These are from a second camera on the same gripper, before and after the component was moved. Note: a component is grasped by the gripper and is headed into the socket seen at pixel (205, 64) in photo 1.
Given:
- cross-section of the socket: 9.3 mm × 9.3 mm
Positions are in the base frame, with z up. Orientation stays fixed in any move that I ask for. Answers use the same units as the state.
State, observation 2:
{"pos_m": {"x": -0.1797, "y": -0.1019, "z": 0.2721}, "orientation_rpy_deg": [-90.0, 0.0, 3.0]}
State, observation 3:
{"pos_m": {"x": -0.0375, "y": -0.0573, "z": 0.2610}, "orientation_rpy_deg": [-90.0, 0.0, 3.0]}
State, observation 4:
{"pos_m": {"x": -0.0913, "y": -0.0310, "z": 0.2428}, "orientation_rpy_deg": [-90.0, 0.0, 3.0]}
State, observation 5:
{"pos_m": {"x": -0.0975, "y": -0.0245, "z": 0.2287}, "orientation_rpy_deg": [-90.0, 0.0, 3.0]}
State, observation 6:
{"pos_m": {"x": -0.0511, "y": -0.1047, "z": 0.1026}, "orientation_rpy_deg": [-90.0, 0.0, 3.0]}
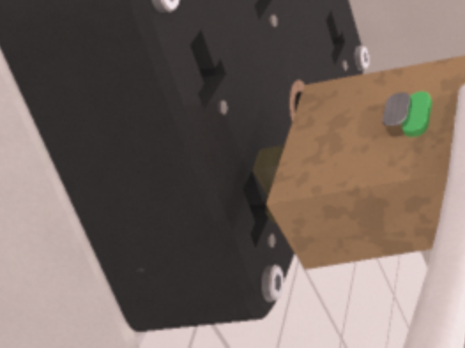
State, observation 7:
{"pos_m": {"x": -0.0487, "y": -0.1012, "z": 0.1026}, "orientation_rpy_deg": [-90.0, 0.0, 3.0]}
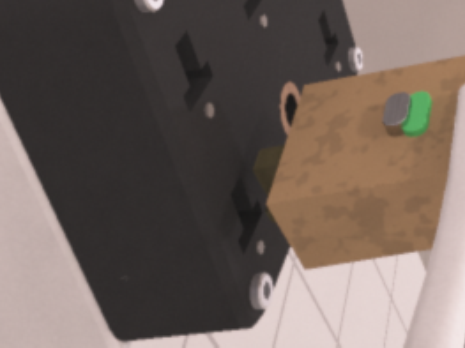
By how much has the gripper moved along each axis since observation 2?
{"x": 0.1310, "y": 0.0007, "z": -0.1695}
